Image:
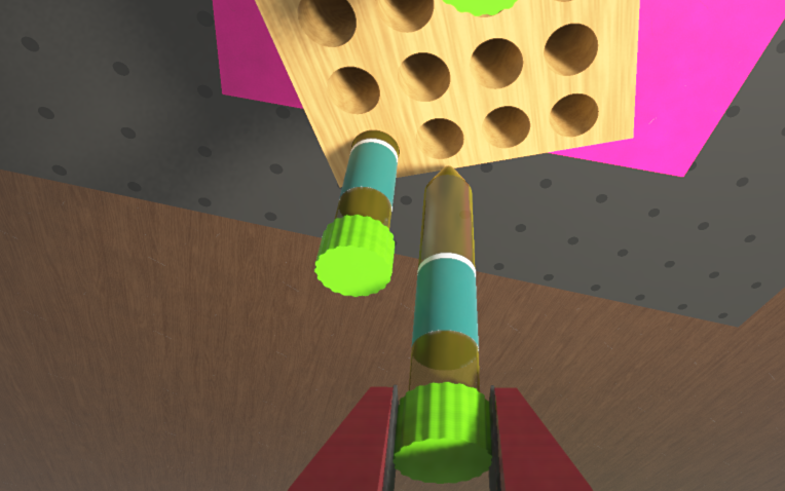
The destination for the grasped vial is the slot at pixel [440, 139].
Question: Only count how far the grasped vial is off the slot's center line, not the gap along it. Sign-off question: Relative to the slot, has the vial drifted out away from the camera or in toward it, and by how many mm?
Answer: Out away from the camera, 12.3 mm
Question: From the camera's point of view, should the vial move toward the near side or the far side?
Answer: Toward the near side.
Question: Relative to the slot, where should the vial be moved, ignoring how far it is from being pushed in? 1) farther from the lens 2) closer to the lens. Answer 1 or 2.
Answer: 2
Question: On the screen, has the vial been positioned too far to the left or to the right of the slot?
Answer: It has been positioned too far to the right.
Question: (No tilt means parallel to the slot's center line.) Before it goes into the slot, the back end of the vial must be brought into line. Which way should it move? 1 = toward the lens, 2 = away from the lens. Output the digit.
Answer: 2
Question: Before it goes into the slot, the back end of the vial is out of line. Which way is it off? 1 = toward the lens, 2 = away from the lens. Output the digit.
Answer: 1
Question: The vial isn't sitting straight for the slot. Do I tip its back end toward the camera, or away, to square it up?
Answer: Away
